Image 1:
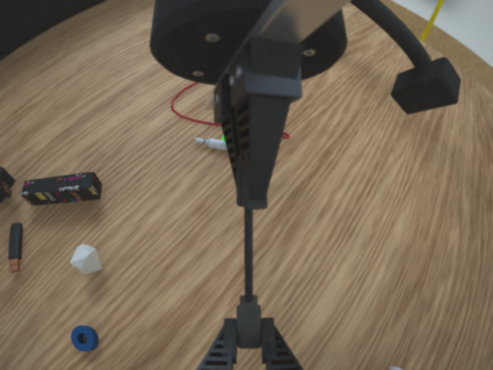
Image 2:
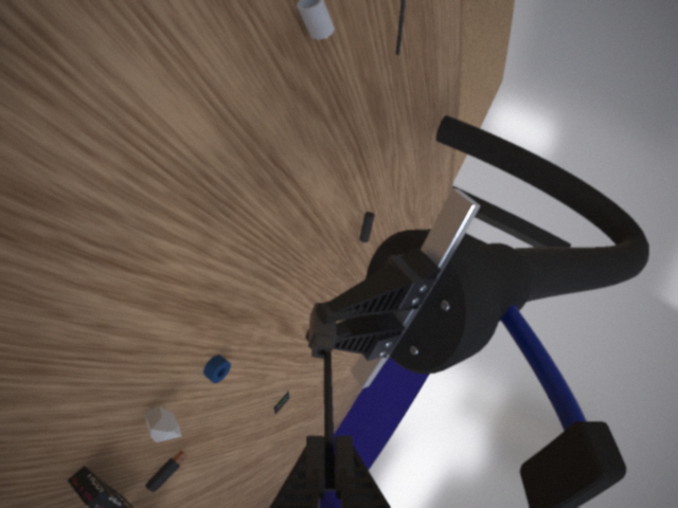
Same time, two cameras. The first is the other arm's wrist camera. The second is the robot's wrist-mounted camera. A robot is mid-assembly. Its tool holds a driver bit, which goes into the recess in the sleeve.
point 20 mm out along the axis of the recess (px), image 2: (321, 392)
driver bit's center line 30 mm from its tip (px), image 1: (248, 233)
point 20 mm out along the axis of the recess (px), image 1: (247, 255)
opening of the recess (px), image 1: (248, 298)
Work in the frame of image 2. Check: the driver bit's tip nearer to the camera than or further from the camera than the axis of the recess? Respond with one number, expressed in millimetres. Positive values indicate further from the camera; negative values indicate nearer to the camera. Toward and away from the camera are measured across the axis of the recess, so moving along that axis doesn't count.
+0.6
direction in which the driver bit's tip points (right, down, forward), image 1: [0.00, 1.00, 0.05]
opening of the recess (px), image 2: (322, 352)
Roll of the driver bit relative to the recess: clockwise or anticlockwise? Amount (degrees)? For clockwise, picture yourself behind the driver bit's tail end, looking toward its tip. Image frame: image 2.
Can't tell exactly from this view: probably between 10° anticlockwise and 38° anticlockwise. I'd look again from closer, or from another side.
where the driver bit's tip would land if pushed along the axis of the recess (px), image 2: (327, 353)
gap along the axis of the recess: 0.2 mm
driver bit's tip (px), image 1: (248, 300)
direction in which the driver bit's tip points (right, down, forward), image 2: [-0.04, -0.55, 0.83]
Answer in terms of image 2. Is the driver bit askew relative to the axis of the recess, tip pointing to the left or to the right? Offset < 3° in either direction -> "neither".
neither
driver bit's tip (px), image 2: (327, 353)
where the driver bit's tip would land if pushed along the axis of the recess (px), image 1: (248, 301)
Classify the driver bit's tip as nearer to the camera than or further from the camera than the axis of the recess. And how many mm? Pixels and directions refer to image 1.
nearer, 2.3 mm
